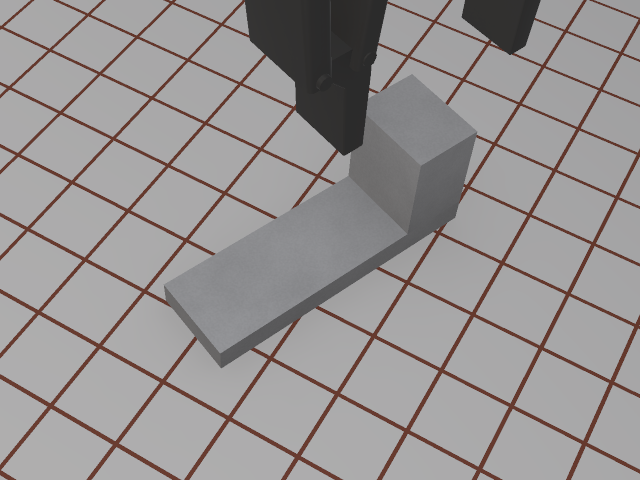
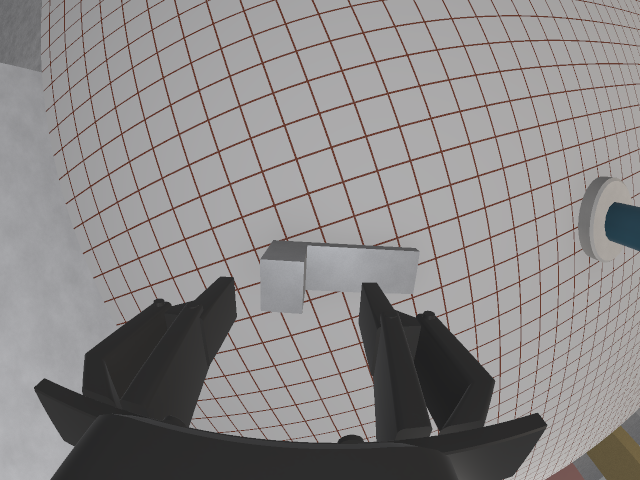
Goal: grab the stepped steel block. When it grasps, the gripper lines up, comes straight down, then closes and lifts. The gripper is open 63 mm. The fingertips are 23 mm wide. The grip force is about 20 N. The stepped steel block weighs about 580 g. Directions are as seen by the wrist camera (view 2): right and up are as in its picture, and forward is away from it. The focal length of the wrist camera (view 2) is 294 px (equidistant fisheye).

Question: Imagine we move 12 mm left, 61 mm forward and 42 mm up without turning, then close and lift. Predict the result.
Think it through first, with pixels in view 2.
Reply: Open fingertips: (243, 222) and (331, 225)
Their height above the table: 12 mm
Way in: clear.
Between the pads: nothing. They close 4 mm to the side of it.
Answer: The fingers miss it, and close on air.

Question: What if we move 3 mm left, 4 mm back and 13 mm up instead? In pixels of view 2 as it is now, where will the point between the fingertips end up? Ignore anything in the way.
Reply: (288, 276)

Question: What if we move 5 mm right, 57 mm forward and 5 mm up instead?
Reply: (310, 276)

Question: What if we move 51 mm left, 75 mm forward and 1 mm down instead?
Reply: (238, 281)

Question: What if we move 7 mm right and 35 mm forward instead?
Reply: (312, 289)
